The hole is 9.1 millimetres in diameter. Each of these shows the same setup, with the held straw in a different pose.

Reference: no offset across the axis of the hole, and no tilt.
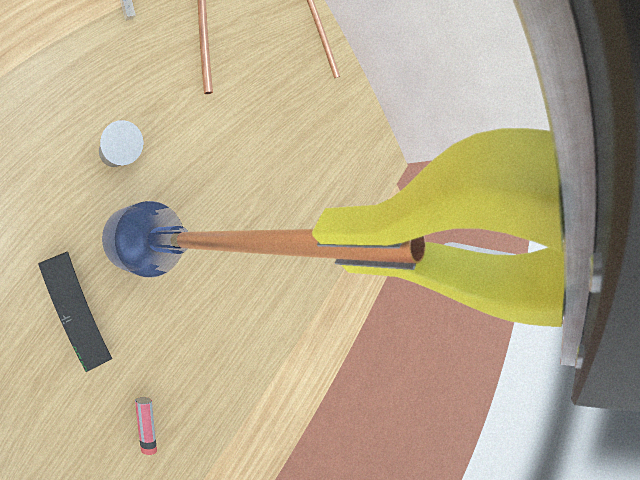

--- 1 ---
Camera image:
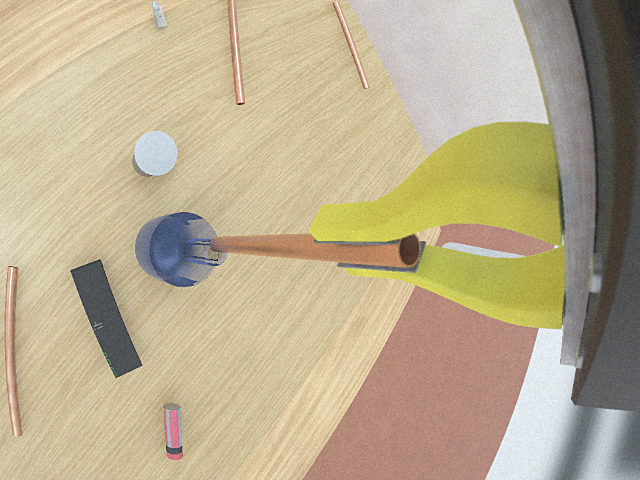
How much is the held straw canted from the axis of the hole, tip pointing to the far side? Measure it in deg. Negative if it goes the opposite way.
5.8
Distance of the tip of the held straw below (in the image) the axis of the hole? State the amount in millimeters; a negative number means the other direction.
-4.4
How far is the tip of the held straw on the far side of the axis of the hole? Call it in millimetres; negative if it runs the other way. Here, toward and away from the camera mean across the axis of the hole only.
0.4
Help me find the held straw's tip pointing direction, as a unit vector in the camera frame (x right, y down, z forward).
[-0.59, 0.00, 0.80]
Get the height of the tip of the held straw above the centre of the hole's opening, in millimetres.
0.6 mm

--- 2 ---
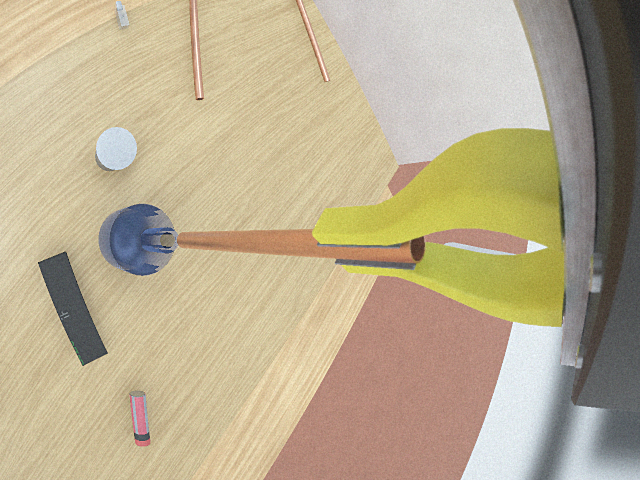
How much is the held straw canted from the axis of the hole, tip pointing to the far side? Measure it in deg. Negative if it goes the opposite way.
0.1
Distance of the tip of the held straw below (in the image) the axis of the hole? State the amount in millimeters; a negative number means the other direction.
-0.3
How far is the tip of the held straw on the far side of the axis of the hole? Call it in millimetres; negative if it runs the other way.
0.2
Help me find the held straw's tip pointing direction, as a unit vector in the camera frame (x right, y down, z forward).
[-0.72, -0.01, 0.69]
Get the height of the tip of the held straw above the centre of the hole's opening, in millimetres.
23.5 mm

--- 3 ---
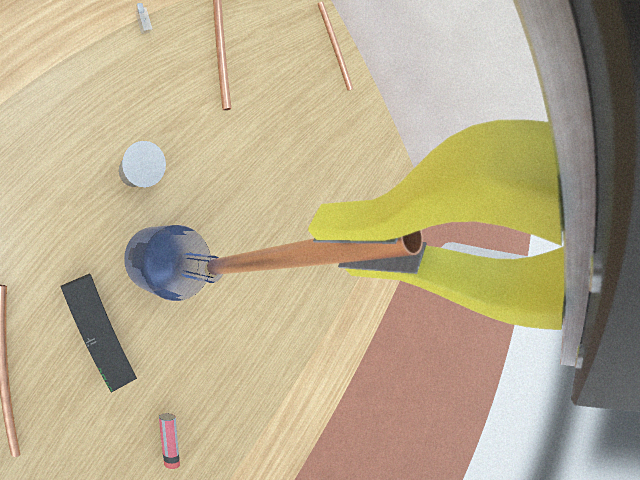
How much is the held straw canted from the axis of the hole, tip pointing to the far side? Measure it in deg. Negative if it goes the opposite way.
9.8
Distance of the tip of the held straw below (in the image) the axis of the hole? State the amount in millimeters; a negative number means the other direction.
-1.4
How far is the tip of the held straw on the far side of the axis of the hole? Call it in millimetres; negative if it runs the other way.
0.7
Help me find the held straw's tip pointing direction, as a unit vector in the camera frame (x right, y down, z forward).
[-0.61, 0.12, 0.78]
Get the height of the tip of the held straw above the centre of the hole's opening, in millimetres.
1.0 mm

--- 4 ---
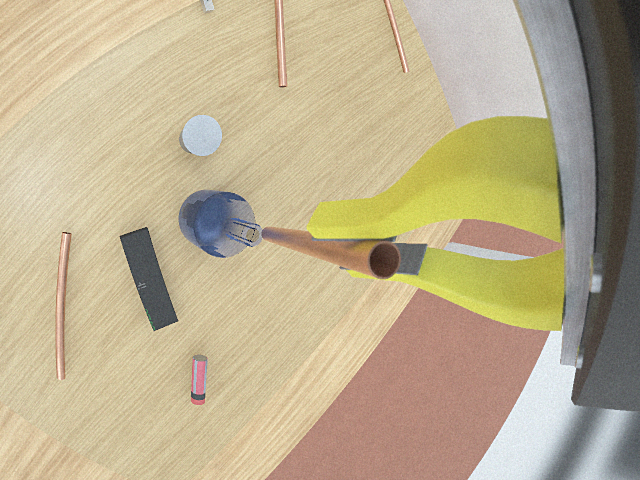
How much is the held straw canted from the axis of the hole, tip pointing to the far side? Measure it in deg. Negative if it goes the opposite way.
18.3
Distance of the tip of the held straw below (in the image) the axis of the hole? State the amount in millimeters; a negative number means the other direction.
-3.7
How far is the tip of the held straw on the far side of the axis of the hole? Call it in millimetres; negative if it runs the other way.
-2.3
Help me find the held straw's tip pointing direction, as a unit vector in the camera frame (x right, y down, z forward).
[-0.34, -0.06, 0.94]
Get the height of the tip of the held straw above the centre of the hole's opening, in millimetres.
22.3 mm

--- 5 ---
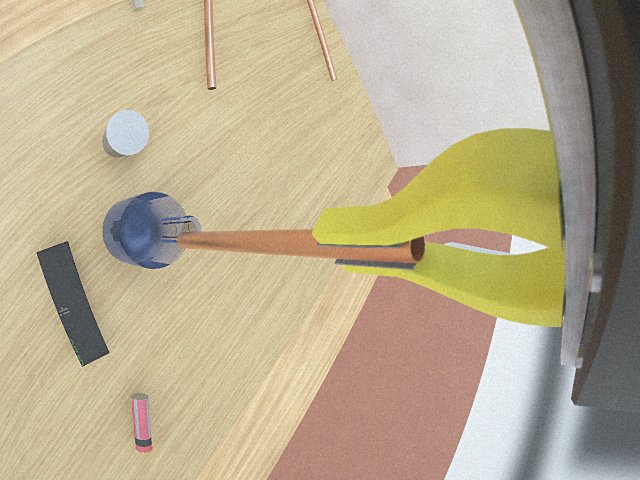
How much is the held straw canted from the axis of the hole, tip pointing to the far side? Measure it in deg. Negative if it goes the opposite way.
3.3
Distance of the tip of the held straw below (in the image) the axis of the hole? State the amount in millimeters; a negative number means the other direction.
5.3
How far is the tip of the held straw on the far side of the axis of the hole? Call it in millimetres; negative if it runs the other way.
-4.8
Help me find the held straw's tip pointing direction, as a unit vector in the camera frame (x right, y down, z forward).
[-0.72, -0.01, 0.69]
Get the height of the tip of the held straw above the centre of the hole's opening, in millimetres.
3.5 mm

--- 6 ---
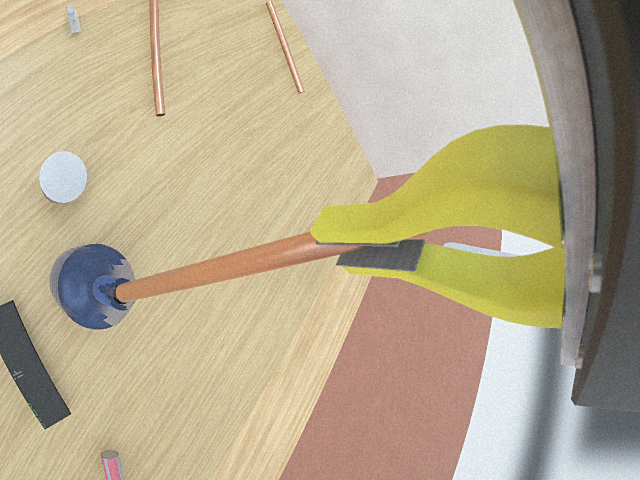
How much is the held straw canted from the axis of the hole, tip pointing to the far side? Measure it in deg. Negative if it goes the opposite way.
-11.7
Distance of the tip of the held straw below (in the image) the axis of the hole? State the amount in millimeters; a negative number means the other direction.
-0.7
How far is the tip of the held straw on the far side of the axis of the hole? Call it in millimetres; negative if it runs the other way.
-1.2
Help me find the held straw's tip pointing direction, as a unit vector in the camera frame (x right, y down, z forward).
[-0.90, 0.23, 0.38]
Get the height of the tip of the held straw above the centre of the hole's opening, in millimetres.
4.5 mm
